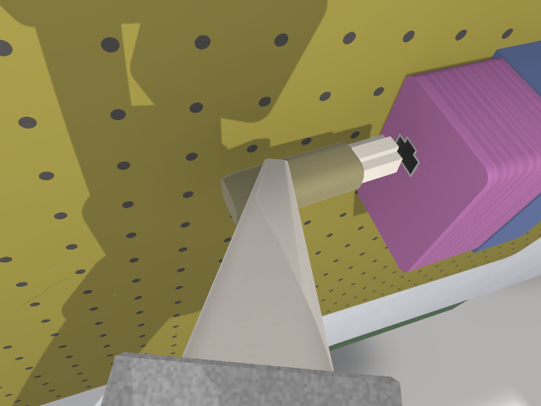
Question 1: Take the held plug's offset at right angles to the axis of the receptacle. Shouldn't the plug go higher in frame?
No
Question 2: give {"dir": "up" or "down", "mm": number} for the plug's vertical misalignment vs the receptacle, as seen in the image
{"dir": "up", "mm": 2.0}
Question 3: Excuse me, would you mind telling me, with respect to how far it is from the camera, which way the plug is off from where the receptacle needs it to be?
Too near the camera
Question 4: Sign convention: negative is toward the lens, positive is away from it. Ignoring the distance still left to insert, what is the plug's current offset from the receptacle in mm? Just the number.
-3.1
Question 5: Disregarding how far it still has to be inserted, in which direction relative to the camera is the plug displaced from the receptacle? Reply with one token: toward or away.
toward
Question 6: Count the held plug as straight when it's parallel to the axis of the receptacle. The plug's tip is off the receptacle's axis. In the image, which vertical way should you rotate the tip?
Down
